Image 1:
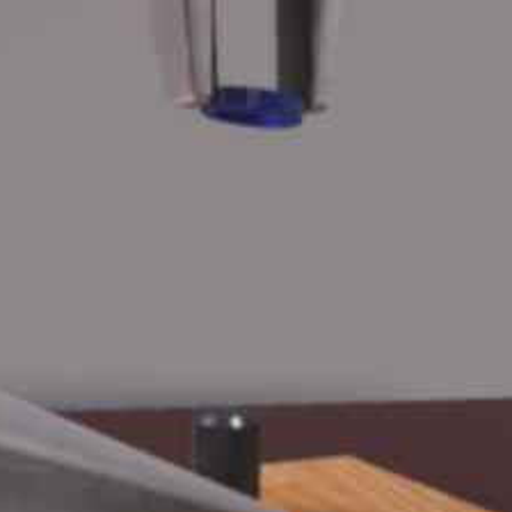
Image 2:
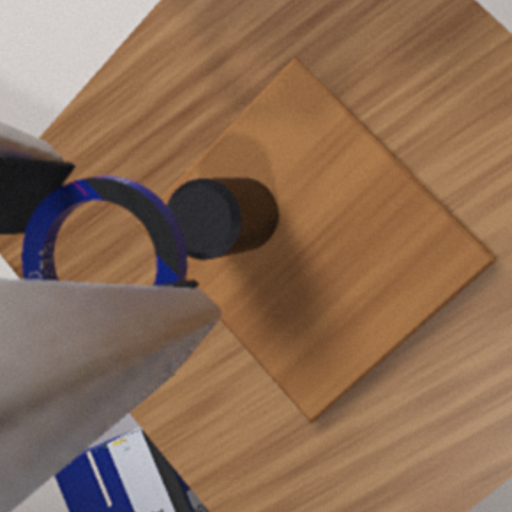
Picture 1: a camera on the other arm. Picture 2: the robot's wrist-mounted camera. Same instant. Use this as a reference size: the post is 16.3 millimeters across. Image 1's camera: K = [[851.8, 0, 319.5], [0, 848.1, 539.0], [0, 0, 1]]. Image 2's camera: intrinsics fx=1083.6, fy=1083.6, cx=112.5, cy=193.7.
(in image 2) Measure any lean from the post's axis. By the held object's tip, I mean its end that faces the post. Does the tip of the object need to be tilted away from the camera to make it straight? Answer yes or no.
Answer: no
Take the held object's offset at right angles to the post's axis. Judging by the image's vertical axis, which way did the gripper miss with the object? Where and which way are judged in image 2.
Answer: Down
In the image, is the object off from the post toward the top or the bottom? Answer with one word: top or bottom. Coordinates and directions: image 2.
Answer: bottom
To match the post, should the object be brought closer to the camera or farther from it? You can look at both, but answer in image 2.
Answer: Farther
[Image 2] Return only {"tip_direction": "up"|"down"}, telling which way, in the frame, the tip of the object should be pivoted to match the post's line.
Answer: {"tip_direction": "down"}
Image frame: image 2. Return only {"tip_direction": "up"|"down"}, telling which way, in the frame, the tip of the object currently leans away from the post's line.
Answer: {"tip_direction": "up"}
